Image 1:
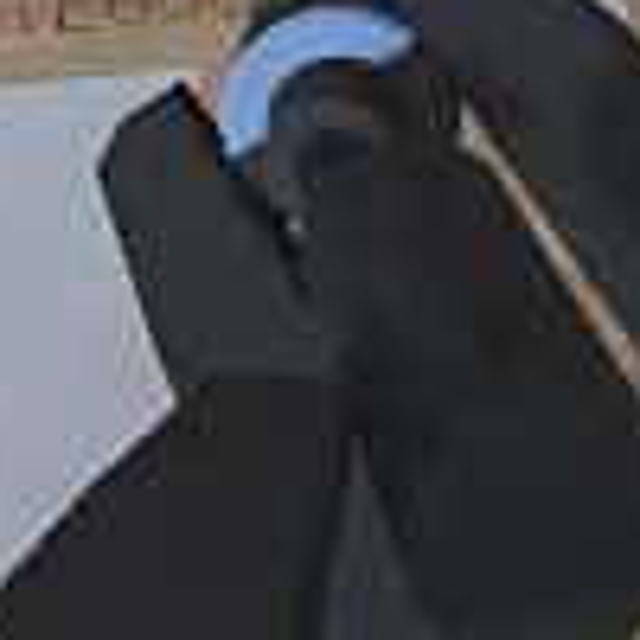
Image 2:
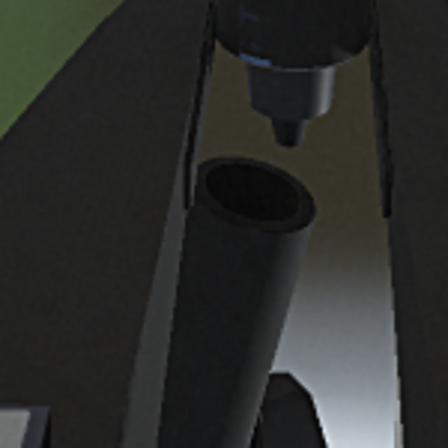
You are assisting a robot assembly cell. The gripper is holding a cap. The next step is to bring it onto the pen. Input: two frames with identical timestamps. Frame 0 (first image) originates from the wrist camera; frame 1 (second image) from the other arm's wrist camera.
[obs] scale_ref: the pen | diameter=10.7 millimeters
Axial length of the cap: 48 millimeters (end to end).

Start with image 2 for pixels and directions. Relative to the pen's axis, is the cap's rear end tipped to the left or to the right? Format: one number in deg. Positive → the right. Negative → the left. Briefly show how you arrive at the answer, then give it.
Leading end at x=253, y=191
30 mm back along its center line: x=189, y=420
If it were straight, that would be at x=247, y=423
The difference has a component of 57.7 px to the left
At about 8.54 px/mm, that's 57.7 / 8.54 = 6.8 mm
Its rear end leans asin(6.8 / 30) = 13° that way, so its leading end points to the right
Final answer: -13
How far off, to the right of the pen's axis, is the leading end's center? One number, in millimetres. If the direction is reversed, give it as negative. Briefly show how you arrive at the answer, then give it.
Leading end at x=253, y=191, pen at x=288, y=140
Gap along the axis ≈ 3.6 mm
Pushed straight on, it lands at x=254, y=162
Its miss has a component of 34.2 px to the left
Scale that way ≈ 8.78 px/mm
Offset = 34.2 / 8.78 = 3.9 mm
Final answer: -3.9
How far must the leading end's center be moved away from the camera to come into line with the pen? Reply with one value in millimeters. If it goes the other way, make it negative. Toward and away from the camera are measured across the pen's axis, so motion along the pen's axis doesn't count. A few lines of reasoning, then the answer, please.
Image 2: leading end at x=253, y=191, pen at x=288, y=140
Image 1: leading end at x=409, y=242, pen at x=324, y=193
Let g be the gap along the axis, d the offset away from image 2's camera, and s the offset to the right in image 2
s ≈ -3.9 mm
In image 2 it looks 5.6 mm out along the axis: 0.87 g - 0.49 d - 0.01 s = 5.6
In image 1 it looks 6.3 mm across the axis (right is positive): -0.73 d - 0.69 s = 6.3
Solving: g = 3.6 mm, d = -4.9 mm
Final answer: 4.9
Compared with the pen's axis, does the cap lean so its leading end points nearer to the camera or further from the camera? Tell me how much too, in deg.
Further, 2 degrees
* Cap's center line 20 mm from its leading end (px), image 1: x=458, y=344
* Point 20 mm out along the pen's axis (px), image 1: x=294, y=320
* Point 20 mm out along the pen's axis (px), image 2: x=284, y=293
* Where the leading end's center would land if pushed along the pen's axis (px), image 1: x=413, y=221
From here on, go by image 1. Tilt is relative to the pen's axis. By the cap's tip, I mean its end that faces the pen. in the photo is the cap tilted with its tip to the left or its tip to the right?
left
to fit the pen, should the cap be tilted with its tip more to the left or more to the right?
right
